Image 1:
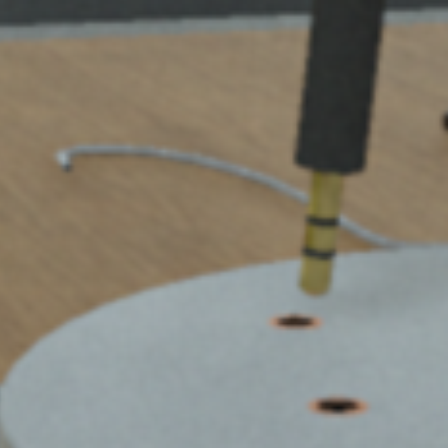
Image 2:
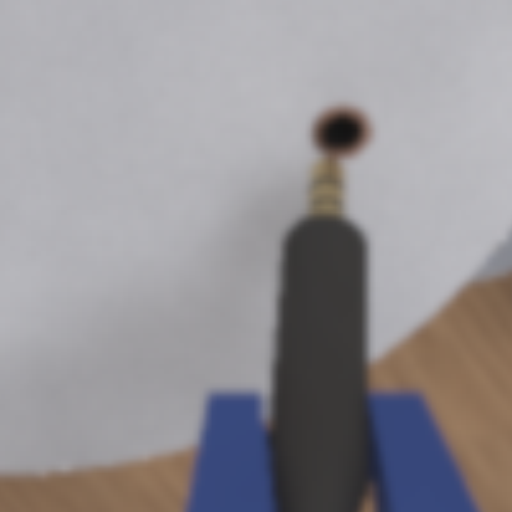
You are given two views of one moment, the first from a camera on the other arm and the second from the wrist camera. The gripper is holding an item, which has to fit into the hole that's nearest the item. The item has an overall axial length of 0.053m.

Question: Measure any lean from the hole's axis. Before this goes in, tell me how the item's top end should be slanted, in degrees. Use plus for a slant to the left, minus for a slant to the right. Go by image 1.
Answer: +6°
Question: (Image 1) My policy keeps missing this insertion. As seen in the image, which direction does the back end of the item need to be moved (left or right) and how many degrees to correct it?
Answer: Left, 6 degrees
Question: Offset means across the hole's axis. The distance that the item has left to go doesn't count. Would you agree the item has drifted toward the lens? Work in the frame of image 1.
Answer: No
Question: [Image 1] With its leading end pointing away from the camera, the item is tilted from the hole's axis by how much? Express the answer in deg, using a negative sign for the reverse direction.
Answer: +2
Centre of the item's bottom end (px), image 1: (313, 292)
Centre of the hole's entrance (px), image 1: (295, 322)
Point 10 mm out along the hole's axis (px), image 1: (297, 230)
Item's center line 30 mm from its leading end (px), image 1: (347, 18)
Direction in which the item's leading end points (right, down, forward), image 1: [-0.12, 0.98, 0.12]
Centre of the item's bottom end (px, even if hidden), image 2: (328, 171)
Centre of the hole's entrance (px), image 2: (341, 132)
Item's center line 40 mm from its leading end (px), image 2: (318, 433)
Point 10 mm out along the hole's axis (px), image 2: (351, 186)
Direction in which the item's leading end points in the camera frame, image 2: [0.10, -0.53, 0.84]
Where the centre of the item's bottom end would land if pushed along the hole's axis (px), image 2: (325, 157)
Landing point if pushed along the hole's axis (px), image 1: (313, 316)
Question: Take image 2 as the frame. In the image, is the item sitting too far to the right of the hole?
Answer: No
